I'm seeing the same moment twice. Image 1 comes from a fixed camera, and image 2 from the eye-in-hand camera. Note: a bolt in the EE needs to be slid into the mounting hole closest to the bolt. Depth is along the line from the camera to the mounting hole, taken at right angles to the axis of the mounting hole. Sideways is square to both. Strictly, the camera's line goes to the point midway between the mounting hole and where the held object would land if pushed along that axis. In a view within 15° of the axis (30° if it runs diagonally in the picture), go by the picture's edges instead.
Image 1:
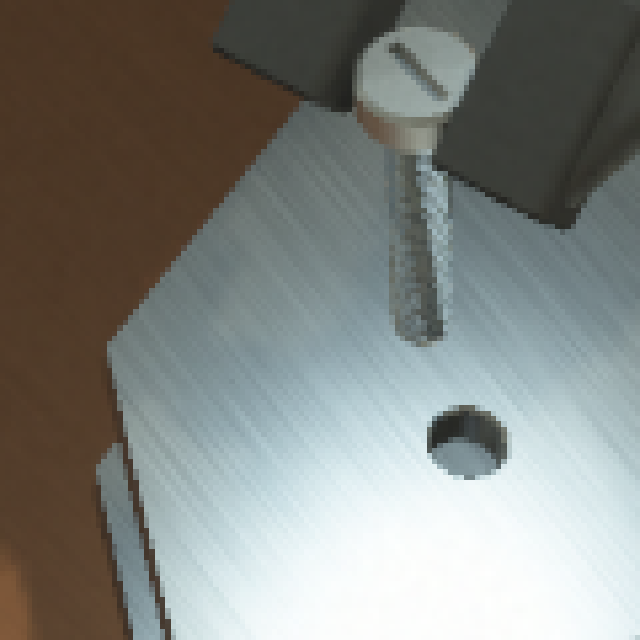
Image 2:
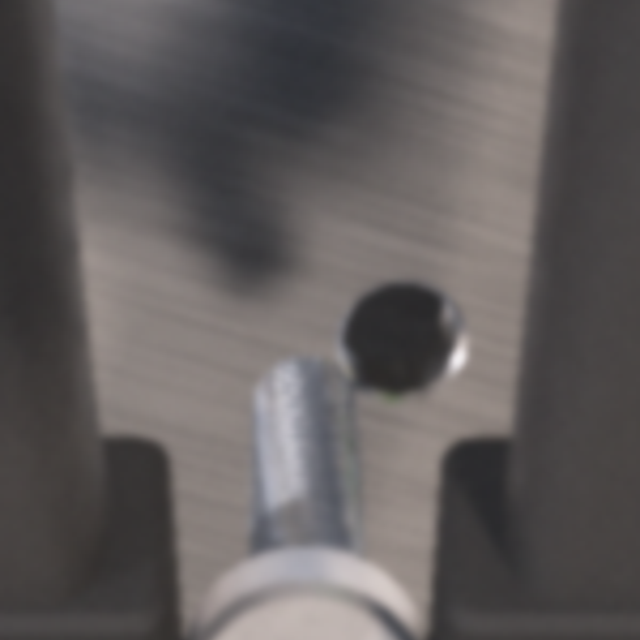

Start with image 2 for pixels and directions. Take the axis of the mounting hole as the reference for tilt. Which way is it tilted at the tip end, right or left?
right
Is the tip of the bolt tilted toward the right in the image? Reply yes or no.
yes
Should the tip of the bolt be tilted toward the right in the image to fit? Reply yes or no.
no
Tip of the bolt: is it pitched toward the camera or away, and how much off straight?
Away, 3°
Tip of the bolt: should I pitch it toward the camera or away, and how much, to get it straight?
Toward, 3°
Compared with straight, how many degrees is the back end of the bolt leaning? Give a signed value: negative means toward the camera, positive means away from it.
-3°
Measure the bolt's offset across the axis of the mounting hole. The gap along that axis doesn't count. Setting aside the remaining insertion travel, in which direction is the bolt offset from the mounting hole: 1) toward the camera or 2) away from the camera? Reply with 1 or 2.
1
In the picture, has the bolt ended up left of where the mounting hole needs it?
Yes
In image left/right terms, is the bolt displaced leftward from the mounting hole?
Yes
